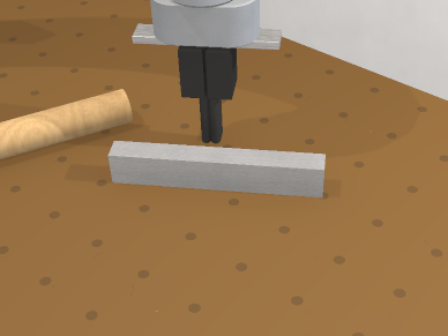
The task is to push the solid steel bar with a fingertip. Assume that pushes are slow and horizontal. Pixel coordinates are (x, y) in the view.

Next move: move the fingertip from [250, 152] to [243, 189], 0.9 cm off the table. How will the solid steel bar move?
It slides, and turns clockwise by about 25° (seen from above).
